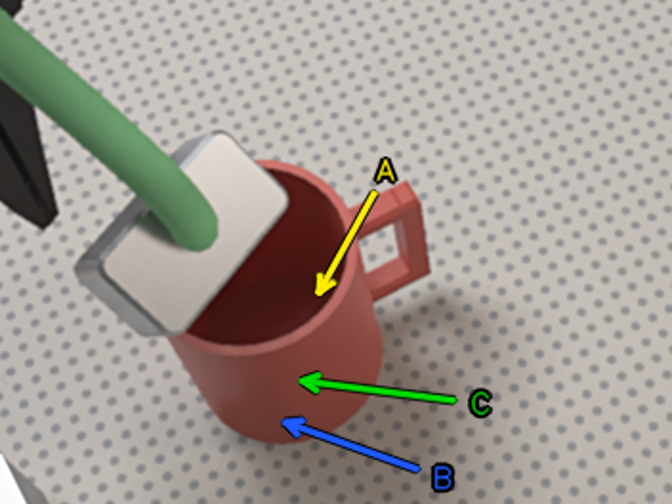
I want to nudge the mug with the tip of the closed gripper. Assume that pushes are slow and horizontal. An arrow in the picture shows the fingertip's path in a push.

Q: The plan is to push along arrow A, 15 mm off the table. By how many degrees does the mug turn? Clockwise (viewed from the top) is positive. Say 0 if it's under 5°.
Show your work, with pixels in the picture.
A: The push goes from [374, 193] to [319, 292].
In the picture, it goes mostly down.
The center of mass is at [286, 308]. Projected to the push's height, it's at [296, 334].
The push's line passes through the center of mass.
Pushing down, through the center of mass, slides it with almost no turn.
Answer: 0
